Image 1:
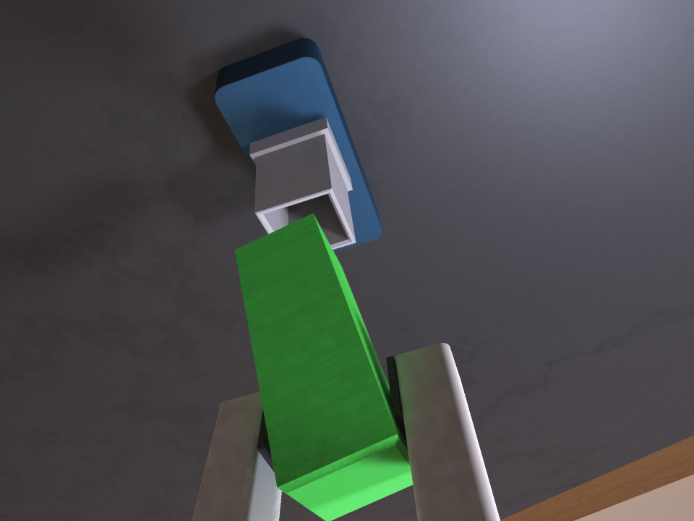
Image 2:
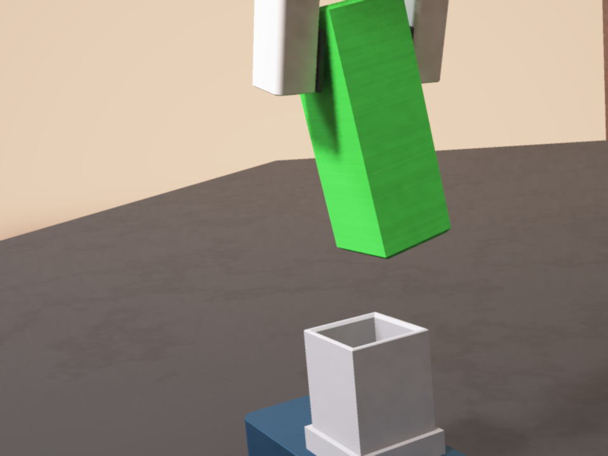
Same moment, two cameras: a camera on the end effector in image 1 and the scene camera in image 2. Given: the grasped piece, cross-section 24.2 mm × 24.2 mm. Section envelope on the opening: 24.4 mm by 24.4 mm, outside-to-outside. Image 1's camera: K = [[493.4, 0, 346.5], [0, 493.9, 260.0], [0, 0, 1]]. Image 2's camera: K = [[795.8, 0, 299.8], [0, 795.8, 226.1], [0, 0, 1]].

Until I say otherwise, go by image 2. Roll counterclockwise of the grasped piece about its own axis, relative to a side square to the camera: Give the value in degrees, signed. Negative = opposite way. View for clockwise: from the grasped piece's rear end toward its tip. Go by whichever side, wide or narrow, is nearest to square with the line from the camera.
35

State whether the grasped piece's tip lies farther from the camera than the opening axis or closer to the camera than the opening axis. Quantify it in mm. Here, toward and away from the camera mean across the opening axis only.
closer, 16.9 mm

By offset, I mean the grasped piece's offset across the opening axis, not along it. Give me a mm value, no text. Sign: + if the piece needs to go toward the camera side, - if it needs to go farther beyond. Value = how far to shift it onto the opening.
-16.9

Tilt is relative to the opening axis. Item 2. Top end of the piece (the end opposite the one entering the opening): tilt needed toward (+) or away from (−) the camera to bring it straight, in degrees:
-6°

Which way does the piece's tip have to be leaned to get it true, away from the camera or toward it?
Toward

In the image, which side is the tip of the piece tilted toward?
Right
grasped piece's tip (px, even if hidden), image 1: x=290, y=256
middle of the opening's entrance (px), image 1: x=307, y=229
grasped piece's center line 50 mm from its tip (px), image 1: x=333, y=400
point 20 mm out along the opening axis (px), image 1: x=310, y=269
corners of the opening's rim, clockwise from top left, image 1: x=263, y=216, x=327, y=195, x=348, y=241, x=289, y=259
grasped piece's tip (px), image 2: x=393, y=241
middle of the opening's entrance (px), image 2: x=364, y=329
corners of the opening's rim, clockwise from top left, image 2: x=313, y=329, x=374, y=314, x=418, y=328, x=354, y=346
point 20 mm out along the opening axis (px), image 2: x=360, y=268
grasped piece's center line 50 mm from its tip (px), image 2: x=355, y=73
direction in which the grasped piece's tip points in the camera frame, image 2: [0.24, 0.94, 0.25]
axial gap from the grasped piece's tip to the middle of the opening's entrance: 31.3 mm
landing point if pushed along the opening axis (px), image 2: x=401, y=343
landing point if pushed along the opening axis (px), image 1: x=287, y=189
